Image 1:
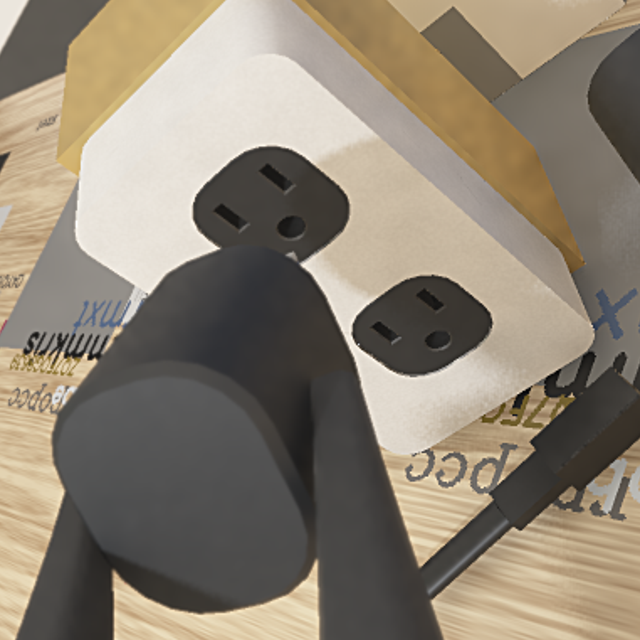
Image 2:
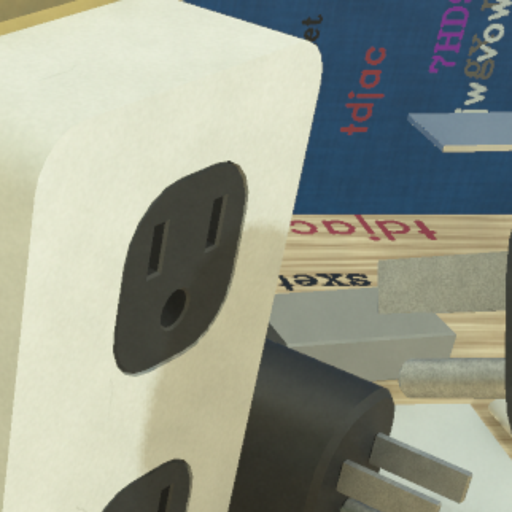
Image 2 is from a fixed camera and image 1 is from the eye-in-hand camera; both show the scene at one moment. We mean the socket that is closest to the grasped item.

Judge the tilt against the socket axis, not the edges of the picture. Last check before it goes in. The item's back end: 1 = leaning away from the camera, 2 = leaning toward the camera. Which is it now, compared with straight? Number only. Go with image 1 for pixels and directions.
2
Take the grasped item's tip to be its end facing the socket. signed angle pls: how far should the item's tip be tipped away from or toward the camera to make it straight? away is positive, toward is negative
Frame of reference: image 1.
-21°
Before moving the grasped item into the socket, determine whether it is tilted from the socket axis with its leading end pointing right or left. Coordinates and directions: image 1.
Right
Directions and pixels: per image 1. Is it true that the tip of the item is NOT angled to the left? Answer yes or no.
yes
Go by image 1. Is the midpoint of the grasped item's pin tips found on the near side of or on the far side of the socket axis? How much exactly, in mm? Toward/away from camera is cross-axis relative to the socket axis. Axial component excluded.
Near side, 4 mm
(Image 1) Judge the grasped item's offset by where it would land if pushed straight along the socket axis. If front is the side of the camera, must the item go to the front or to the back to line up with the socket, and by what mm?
To the back, 4 mm.
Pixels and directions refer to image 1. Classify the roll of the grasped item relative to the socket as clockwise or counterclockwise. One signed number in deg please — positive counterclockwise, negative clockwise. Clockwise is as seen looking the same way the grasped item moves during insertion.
-18
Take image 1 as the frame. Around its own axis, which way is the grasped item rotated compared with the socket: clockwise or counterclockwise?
Clockwise
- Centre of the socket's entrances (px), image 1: (271, 212)
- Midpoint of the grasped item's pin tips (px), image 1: (276, 306)
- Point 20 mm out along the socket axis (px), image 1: (279, 279)
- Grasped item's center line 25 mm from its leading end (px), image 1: (245, 371)
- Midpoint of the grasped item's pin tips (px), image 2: (406, 330)
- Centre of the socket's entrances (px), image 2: (181, 271)
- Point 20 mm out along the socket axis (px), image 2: (307, 327)
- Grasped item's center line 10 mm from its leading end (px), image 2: (486, 327)
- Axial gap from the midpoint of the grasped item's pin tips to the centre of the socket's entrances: 32 mm
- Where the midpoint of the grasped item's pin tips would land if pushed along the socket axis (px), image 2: (195, 239)
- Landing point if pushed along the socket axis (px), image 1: (263, 195)
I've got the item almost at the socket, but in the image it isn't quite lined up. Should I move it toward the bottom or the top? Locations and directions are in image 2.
bottom
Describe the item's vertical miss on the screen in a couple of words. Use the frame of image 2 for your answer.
Too far up
